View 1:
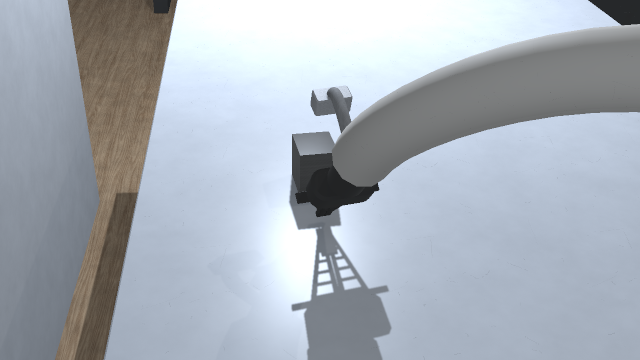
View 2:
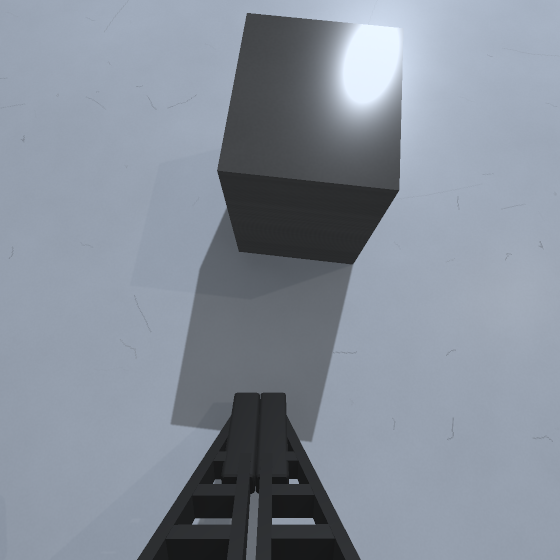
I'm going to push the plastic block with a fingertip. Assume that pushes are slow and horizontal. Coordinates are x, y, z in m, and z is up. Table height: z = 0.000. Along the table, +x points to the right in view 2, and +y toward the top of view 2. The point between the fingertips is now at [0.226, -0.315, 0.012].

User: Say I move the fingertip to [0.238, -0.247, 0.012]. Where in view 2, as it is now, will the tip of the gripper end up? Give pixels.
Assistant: [292, 227]

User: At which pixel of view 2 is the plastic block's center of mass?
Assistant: [308, 157]

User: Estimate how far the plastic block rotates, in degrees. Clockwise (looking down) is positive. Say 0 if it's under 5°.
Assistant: 0

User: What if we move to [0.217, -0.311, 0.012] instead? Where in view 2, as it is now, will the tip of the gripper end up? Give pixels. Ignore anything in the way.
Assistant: [235, 388]
